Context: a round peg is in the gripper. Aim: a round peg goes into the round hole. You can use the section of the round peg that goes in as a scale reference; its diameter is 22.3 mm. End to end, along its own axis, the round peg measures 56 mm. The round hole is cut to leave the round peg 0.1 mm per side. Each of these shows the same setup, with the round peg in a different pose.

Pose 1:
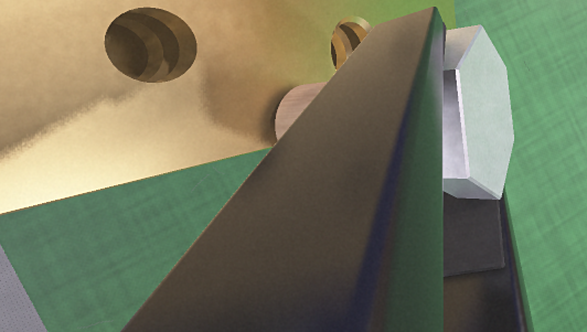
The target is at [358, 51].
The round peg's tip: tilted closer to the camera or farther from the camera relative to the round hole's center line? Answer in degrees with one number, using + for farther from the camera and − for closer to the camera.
-2.7
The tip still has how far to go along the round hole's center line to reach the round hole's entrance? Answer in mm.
2.6 mm

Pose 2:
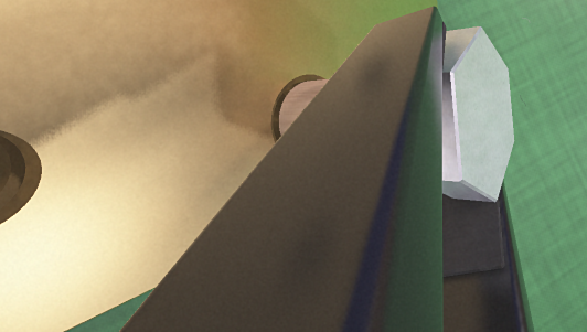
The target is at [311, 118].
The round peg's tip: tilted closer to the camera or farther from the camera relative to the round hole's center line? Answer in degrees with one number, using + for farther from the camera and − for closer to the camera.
-0.2
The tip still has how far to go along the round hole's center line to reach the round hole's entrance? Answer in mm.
0.2 mm

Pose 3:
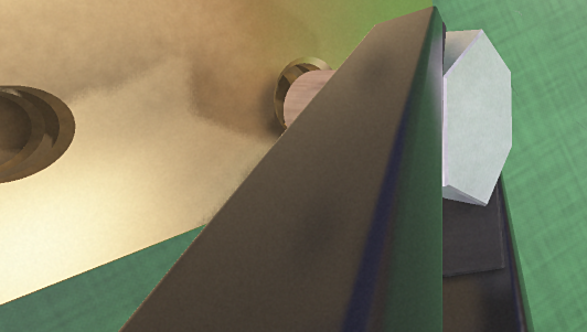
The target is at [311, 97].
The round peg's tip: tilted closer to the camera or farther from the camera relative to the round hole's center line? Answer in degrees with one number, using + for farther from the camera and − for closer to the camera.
3.1
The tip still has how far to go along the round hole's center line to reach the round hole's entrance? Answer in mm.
5.9 mm
